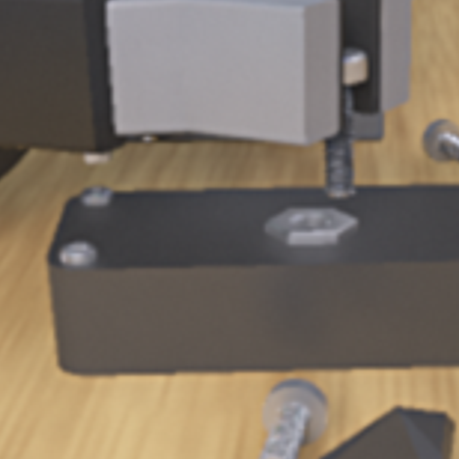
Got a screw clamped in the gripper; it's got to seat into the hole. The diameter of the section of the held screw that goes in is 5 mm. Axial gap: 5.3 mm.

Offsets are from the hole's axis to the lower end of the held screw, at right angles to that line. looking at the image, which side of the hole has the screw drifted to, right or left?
right
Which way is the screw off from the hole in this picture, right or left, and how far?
Right, 4.7 mm
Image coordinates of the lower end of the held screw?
x=340, y=192
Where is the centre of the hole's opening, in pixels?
x=311, y=219
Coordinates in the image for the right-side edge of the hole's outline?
x=330, y=219
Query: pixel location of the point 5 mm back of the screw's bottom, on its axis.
x=339, y=161
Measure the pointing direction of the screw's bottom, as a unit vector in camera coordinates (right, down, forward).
[0.05, 0.87, 0.48]
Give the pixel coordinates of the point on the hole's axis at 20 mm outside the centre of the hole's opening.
x=310, y=96
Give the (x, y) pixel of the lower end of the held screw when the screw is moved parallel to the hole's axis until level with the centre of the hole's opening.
x=340, y=224
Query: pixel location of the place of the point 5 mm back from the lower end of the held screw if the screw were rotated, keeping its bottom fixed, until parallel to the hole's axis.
x=340, y=161
